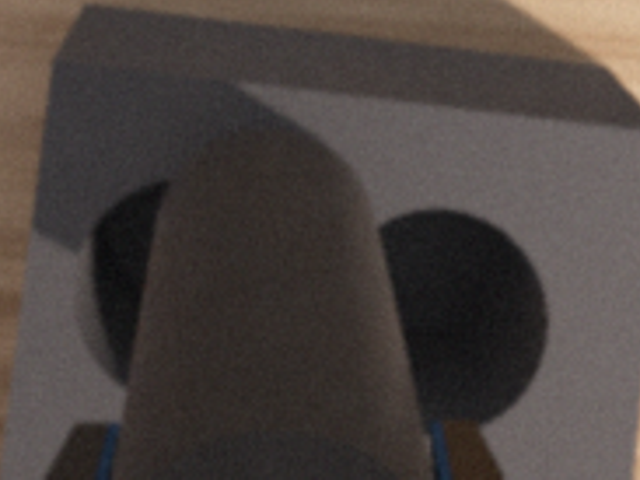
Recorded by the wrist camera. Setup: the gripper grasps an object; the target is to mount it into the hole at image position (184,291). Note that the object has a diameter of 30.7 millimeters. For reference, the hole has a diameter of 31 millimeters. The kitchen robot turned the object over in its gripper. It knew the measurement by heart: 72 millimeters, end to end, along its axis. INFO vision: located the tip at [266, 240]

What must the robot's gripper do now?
Shift the object 10.8 mm left and 8.3 mm farther from the camera. Then guide it straight in.
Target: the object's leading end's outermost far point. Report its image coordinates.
[259, 352]
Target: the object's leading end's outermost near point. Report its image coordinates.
[273, 128]
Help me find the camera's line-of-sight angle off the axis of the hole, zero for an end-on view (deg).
25°
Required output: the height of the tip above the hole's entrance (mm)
1.4 mm
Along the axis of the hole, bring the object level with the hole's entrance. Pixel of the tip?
[266, 235]
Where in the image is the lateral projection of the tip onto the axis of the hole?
[183, 296]
